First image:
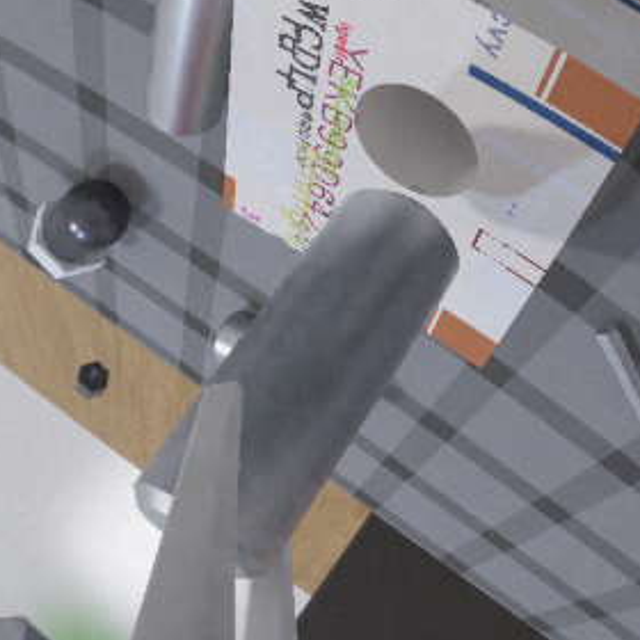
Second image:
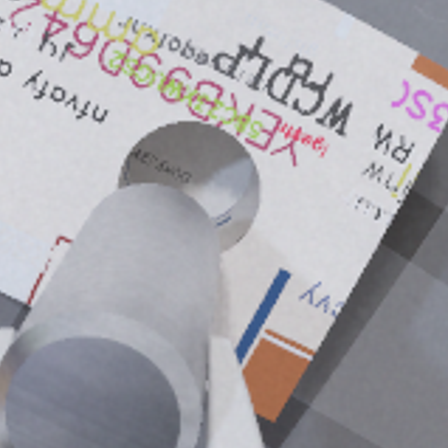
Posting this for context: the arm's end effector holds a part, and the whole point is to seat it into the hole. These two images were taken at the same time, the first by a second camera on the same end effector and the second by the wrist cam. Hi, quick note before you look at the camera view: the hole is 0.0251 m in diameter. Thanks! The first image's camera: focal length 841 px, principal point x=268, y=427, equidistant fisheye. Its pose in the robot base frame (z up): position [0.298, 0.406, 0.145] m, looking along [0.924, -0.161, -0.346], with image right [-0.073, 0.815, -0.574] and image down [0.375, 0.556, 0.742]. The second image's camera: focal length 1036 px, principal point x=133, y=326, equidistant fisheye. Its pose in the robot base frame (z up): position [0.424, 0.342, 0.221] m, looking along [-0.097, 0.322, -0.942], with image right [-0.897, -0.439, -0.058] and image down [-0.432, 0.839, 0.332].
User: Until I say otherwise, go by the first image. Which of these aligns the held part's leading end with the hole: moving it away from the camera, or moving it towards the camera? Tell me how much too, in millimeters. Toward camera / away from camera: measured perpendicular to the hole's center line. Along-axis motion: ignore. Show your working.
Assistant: Tip at x=404, y=231, hole at x=414, y=142
Gap along the axis ≈ 16.4 mm
Pushed straight in, it lands at x=449, y=174
Its miss has a component of 3.0 px away from the camera
Scale that way ≈ 3.66 px/mm
Offset = 3.0 / 3.66 = 0.8 mm
Answer: 0.8 mm towards

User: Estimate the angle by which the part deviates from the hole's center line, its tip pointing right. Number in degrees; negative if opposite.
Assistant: -3

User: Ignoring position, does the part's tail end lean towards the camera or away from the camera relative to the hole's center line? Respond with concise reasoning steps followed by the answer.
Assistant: Tip at x=404, y=231
30 mm back along its center line: x=311, y=366
If it were straight, that would be at x=304, y=358
The difference has a component of 2.4 px away from the camera
At about 2.85 px/mm, that's 2.4 / 2.85 = 0.8 mm
Its tail end leans asin(0.8 / 30) = 2° that way, so its tip points towards the camera
Answer: away
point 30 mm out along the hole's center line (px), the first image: x=322, y=250
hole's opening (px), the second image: x=189, y=192
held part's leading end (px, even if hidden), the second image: x=150, y=249
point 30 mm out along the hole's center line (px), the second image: x=187, y=234
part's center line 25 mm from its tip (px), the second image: x=132, y=300
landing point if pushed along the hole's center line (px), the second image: x=154, y=225

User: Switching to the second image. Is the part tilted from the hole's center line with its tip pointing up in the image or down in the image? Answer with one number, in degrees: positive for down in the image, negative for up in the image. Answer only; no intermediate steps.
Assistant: -1
